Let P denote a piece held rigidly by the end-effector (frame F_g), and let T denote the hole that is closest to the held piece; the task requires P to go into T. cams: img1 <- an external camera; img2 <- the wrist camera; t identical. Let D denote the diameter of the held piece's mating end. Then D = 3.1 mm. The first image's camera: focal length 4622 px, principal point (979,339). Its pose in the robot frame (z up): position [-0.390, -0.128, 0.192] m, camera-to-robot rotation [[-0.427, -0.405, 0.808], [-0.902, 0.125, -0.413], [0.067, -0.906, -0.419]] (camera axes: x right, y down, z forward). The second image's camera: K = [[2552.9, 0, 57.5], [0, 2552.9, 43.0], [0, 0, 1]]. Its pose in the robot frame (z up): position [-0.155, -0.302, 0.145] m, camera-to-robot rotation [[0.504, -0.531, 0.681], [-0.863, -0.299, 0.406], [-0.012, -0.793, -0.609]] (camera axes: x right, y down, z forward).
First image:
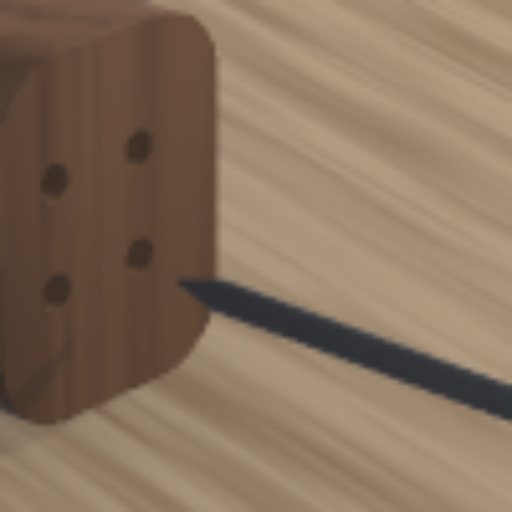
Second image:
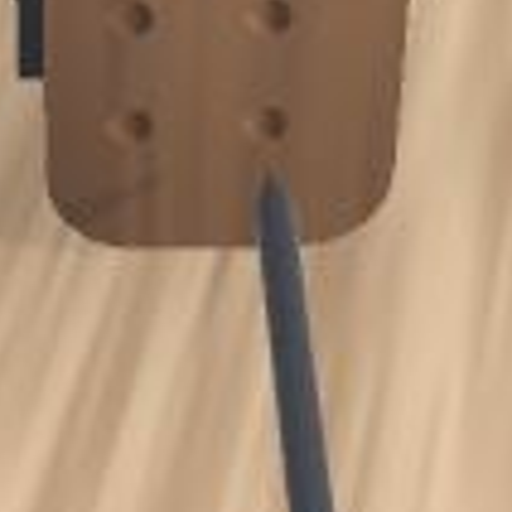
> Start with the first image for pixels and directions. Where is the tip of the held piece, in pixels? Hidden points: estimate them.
(177,280)
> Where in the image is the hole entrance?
(139,255)
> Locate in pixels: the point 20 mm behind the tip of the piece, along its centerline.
(345,342)
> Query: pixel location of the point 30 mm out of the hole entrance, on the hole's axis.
(390,348)
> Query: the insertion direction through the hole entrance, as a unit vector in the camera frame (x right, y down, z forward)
[-0.83, -0.28, 0.48]
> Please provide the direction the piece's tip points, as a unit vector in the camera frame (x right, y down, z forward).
[-0.83, -0.28, 0.48]
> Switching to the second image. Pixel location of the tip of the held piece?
(269,172)
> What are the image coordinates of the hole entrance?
(265,123)
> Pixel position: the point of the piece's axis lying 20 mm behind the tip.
(291,351)
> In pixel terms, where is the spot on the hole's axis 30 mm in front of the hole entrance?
(298,393)
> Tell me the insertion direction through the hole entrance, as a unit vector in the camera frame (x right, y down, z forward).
[-0.01, -0.61, 0.79]
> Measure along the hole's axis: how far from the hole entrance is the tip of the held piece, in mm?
4.7 mm
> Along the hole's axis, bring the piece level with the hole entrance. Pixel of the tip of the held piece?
(265,134)
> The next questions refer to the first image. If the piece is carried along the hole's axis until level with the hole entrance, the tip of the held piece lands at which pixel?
(139,266)
